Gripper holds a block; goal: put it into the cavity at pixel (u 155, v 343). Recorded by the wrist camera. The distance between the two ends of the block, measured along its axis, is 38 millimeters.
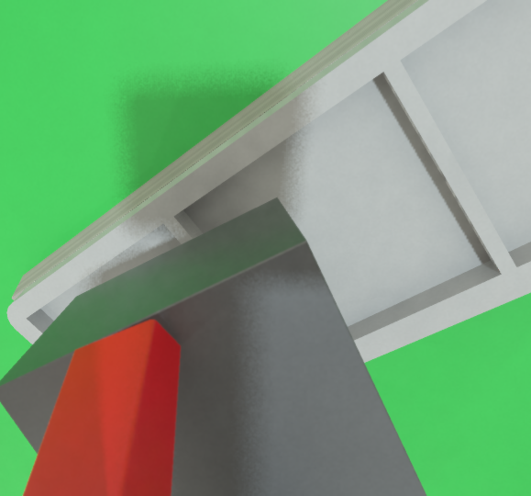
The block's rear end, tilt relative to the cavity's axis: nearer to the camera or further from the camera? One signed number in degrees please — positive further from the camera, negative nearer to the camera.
-16

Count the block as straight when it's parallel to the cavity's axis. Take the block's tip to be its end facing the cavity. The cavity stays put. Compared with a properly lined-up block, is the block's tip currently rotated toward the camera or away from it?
The tip is rotated 16° away from the camera.

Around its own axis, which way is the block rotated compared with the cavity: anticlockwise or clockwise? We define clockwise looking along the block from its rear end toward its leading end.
clockwise

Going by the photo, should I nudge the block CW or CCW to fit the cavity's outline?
Nudge it 10° CCW.

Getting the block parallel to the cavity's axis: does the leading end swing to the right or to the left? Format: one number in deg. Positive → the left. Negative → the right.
-3

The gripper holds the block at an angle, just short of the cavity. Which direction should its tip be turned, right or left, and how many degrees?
Right, 3 degrees

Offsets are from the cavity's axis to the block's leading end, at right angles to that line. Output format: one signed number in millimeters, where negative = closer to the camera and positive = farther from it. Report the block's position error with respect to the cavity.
-23.7

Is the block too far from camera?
No

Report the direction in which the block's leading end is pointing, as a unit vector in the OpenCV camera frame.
[0.01, -0.26, 0.97]

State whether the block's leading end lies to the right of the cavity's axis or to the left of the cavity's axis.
right

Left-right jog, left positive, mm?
17.0 mm

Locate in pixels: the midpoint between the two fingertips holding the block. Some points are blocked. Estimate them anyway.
(220,434)

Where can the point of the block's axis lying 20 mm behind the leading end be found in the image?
(223,389)

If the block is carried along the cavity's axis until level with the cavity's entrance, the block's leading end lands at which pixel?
(233,298)

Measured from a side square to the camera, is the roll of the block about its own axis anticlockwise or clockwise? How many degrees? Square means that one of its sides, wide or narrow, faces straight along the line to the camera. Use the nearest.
28° anticlockwise

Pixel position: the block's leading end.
(224,341)

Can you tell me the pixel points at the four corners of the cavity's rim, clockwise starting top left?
(26,318), (163,223), (289,369), (149,432)

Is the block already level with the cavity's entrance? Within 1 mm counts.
no

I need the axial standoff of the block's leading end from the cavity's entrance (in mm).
17.2
